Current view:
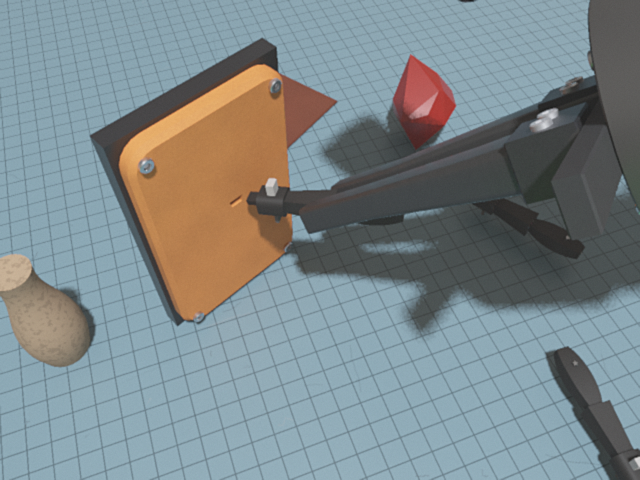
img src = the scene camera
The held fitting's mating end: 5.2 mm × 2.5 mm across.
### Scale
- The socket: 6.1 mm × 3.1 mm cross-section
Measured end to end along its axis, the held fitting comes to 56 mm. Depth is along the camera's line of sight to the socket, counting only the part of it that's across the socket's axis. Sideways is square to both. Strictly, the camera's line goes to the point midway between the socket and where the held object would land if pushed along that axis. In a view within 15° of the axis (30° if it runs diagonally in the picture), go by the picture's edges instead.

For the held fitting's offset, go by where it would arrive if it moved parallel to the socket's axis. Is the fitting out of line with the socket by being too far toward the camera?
No
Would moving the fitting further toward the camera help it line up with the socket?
Yes
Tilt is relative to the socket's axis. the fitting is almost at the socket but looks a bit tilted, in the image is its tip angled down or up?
its tip is angled down.
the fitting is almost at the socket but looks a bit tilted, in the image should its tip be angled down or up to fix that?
its tip should be angled up.
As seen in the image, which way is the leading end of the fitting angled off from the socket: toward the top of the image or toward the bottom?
bottom
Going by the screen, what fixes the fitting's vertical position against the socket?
Bring it lower
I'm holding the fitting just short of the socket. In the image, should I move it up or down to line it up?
down
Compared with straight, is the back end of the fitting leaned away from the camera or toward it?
Away from the camera
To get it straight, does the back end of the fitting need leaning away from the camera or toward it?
Toward the camera
